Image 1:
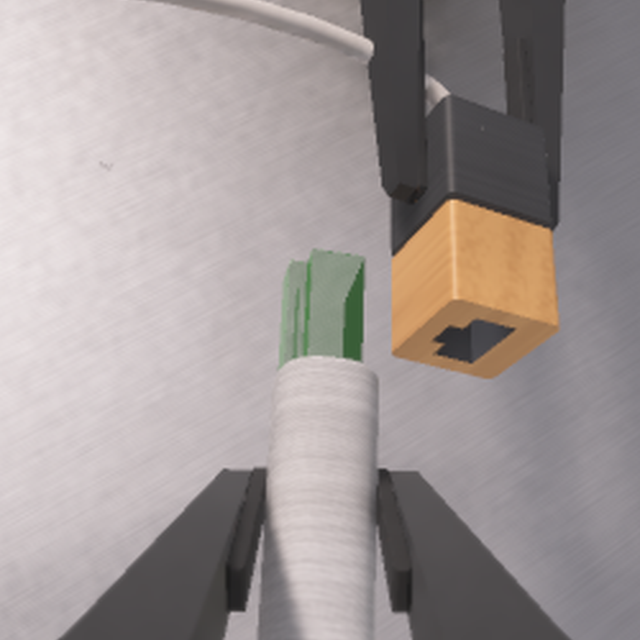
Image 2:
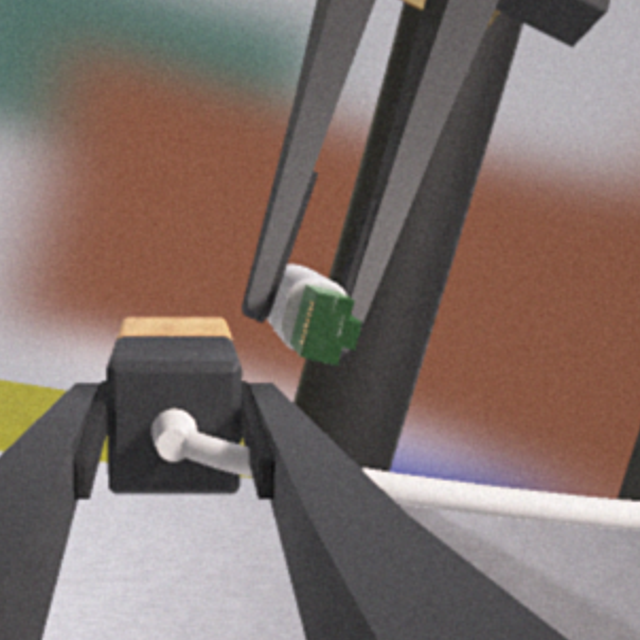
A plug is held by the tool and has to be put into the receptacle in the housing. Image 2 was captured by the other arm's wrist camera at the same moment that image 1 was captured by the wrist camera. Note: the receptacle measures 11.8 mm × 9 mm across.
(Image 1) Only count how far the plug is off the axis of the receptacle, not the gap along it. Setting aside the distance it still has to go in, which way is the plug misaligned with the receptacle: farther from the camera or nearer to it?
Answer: Nearer
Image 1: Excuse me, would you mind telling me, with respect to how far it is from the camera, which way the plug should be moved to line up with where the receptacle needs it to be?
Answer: Farther from the camera
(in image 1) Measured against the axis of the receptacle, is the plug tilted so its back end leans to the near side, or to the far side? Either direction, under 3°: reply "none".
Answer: none
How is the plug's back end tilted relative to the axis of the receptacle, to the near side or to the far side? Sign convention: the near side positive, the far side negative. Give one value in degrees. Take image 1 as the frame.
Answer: -1
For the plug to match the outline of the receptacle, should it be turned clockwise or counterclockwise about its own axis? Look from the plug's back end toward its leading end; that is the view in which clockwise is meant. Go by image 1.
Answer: clockwise
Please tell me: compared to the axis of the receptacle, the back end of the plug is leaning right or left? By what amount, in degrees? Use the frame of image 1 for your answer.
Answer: 1° left
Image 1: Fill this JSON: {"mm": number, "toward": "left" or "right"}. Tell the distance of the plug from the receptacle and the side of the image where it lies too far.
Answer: {"mm": 19, "toward": "left"}
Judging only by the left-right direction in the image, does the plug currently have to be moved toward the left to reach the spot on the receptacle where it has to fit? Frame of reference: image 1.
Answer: No
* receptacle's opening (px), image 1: [474, 341]
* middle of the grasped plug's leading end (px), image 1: [329, 274]
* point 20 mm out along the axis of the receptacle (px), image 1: [479, 471]
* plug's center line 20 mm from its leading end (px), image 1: [323, 418]
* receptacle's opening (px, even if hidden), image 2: [174, 371]
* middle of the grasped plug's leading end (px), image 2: [327, 329]
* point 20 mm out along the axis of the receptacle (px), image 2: [174, 348]
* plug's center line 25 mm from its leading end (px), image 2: [306, 310]
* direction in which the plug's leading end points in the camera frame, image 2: [-0.01, 0.18, -0.98]
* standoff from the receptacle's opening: 0 mm
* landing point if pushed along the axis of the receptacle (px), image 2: [328, 329]
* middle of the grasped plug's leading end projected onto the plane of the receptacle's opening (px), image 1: [329, 272]
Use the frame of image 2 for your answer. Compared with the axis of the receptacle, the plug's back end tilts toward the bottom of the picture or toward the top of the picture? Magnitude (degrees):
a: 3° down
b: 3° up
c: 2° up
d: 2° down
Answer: d
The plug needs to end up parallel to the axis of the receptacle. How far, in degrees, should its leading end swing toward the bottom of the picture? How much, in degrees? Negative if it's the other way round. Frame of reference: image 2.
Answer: 2
